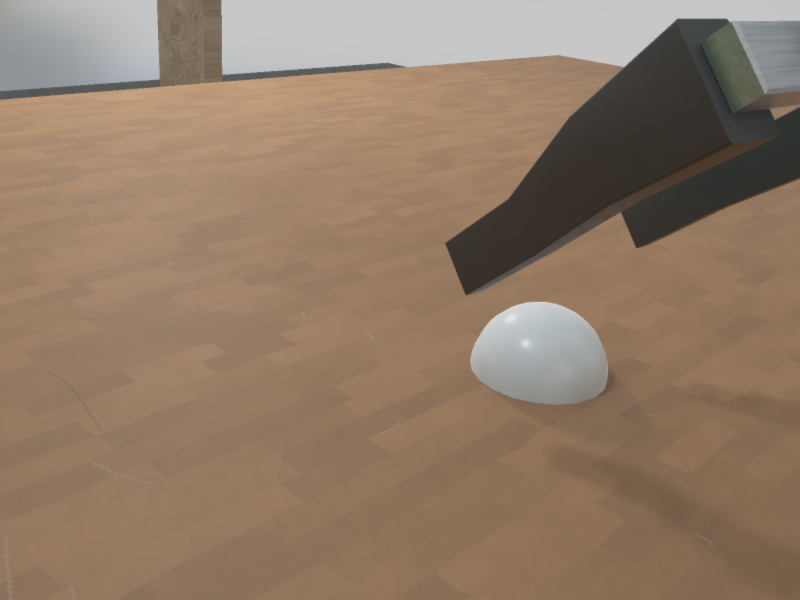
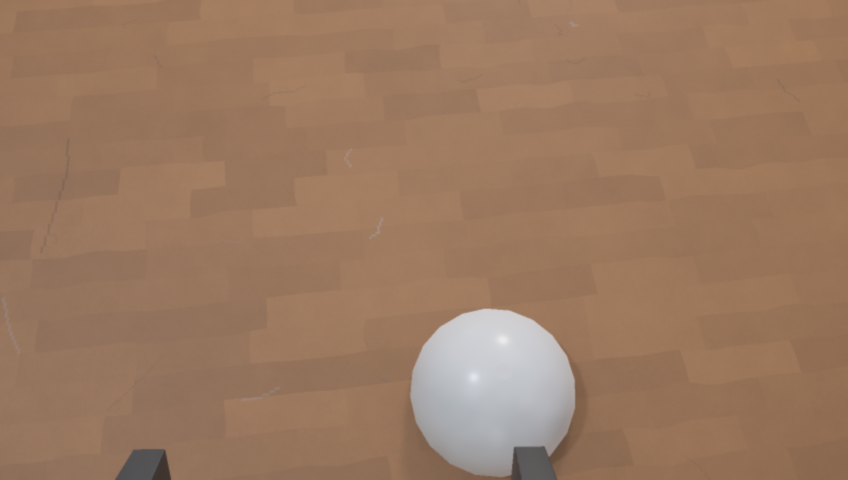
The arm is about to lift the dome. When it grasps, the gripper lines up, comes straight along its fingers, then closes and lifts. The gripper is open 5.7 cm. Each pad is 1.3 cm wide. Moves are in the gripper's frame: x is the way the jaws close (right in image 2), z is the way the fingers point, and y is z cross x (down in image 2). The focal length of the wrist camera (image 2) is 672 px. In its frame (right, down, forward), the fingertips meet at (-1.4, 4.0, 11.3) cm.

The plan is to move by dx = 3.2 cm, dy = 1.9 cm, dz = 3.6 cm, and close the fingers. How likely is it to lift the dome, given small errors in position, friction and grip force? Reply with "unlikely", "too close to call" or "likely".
unlikely
